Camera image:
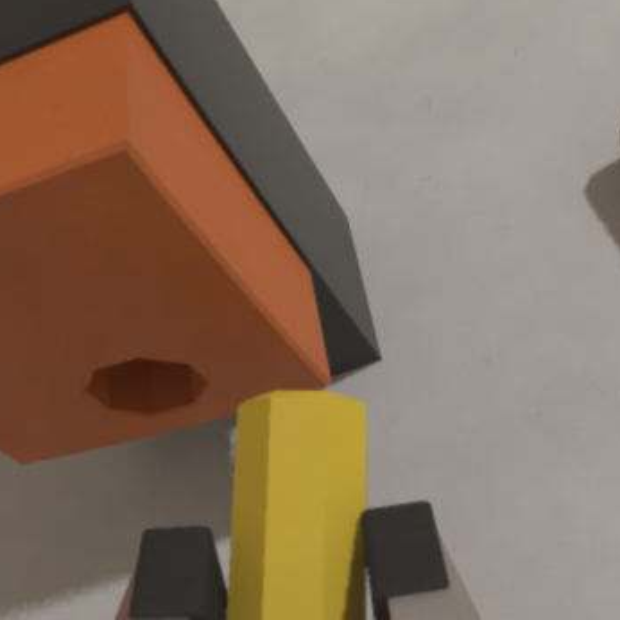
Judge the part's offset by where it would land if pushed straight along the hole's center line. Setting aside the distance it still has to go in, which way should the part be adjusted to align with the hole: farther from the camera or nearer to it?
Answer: Farther
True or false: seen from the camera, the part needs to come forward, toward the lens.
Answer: False
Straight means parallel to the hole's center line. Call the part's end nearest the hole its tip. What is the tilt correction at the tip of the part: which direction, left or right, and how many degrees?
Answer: Left, 9°
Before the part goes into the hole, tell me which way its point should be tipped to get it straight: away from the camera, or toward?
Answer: Away
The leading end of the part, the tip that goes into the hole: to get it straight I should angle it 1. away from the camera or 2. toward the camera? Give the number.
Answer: 1
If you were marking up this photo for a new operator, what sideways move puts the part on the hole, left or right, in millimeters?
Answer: Left, 24.5 mm
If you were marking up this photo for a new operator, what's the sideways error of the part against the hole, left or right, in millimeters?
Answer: Right, 24.5 mm
